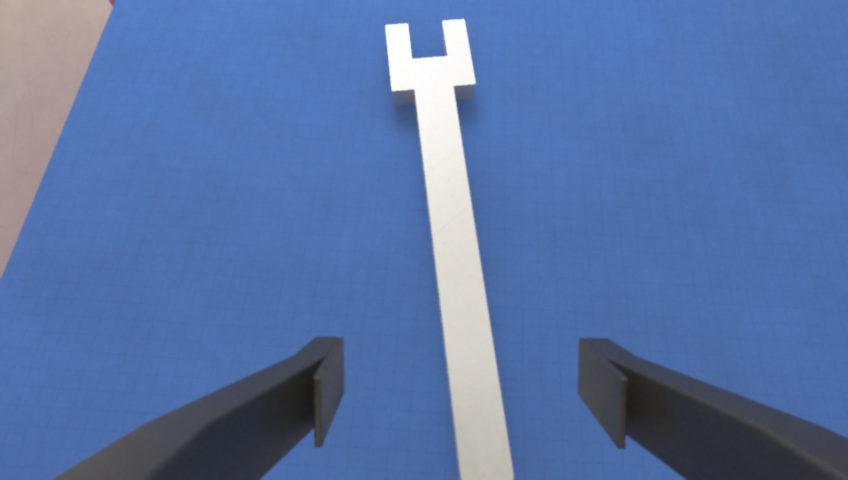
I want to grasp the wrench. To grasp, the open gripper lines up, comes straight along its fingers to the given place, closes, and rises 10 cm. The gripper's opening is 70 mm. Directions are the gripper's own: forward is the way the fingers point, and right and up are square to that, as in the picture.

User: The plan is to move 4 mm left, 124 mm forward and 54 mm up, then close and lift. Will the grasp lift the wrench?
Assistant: Yes.

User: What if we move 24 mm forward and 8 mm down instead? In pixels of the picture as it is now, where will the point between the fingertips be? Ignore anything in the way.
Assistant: (456, 367)

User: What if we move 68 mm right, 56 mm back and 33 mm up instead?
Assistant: (835, 291)

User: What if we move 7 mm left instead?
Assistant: (438, 365)

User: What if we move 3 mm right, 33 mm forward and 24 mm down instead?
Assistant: (462, 401)

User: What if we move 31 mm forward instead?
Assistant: (455, 338)

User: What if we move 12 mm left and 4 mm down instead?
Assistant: (420, 378)

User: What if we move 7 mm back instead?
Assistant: (462, 373)
